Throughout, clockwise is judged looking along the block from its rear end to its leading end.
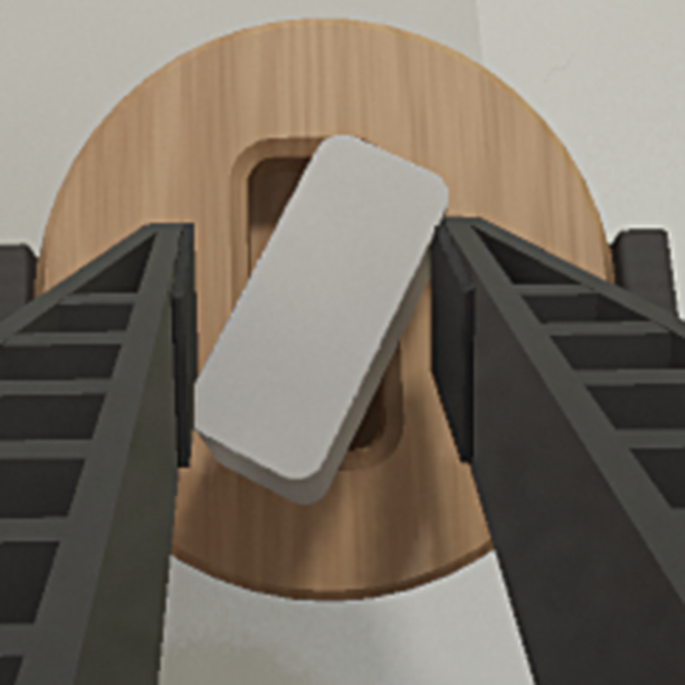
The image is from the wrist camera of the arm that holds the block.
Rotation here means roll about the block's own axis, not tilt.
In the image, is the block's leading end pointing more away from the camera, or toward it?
away

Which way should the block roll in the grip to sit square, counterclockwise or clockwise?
counterclockwise
